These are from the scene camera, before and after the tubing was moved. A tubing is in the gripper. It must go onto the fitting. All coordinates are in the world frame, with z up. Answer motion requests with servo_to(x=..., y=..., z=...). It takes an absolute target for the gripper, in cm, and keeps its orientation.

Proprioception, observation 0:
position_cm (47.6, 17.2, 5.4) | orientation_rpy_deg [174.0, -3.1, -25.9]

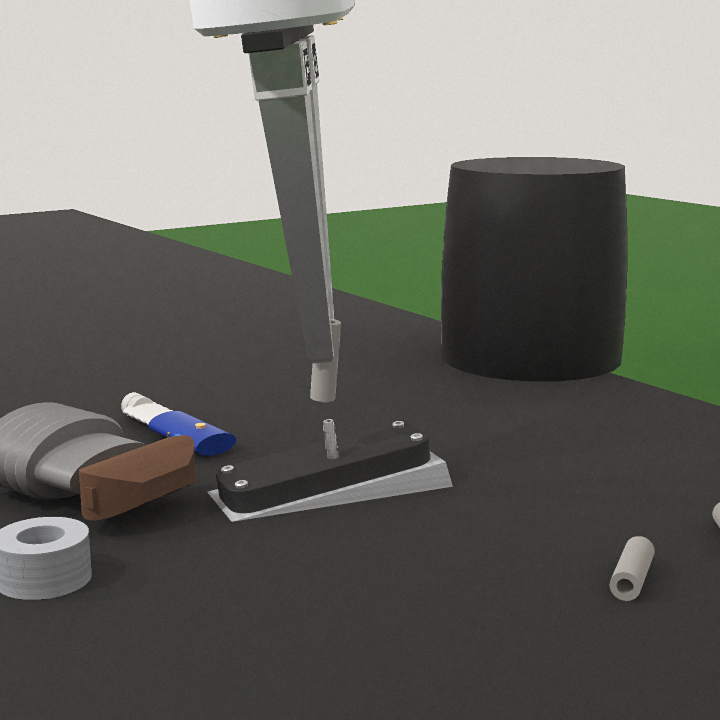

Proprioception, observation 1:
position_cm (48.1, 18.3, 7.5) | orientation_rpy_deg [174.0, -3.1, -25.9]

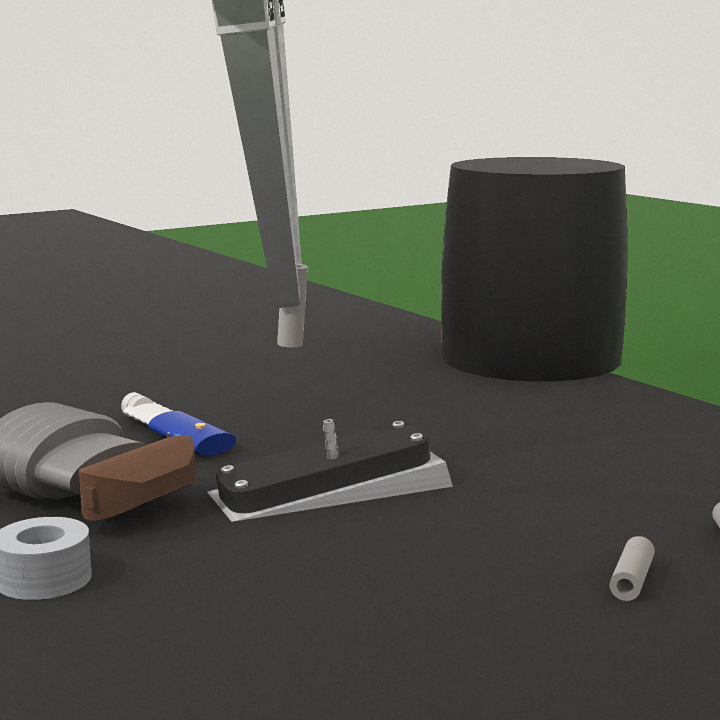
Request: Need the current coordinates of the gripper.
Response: (48.1, 18.3, 7.5)

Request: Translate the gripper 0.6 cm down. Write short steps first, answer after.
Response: Now at (48.1, 18.3, 7.5)
Move by (0.0, 0.0, -0.6)
x: 48.1 + 0.0 = 48.1
y: 18.3 + 0.0 = 18.3
z: 7.5 - 0.6 = 6.9
So: servo_to(x=48.1, y=18.3, z=6.9)
